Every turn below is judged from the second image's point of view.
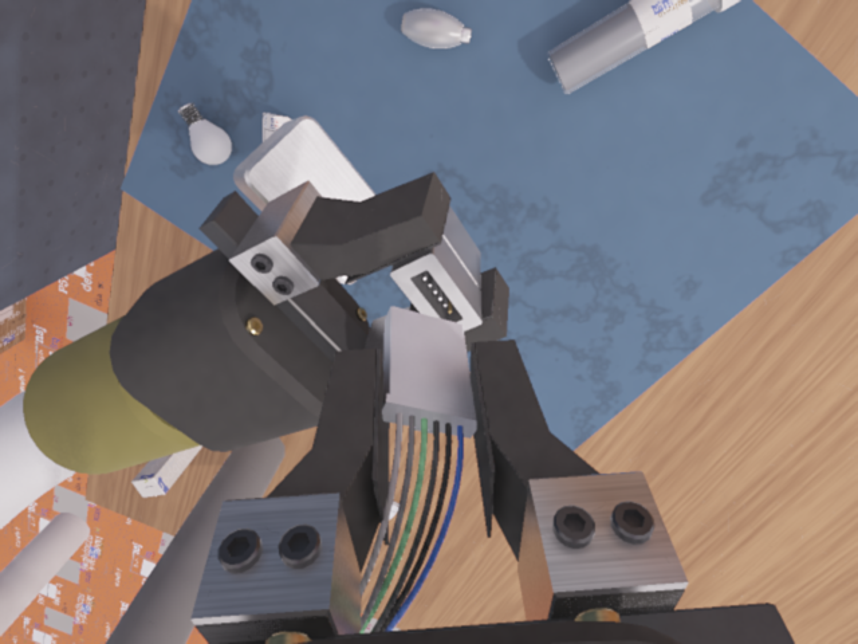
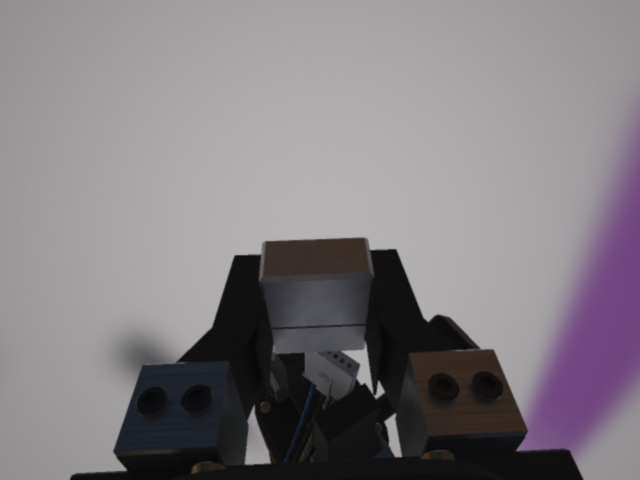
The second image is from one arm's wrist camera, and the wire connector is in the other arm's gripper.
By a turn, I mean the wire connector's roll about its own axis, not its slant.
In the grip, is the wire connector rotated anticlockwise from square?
Yes
